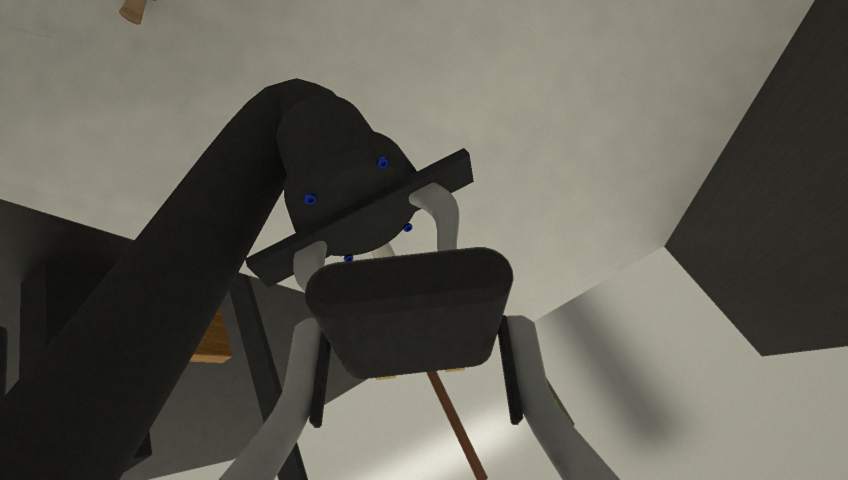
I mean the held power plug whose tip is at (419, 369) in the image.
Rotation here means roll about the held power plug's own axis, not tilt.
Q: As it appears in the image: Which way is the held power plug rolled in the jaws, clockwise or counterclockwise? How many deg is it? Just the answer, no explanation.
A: 5° counterclockwise
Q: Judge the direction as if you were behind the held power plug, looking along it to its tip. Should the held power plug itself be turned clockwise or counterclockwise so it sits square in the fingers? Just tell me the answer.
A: clockwise
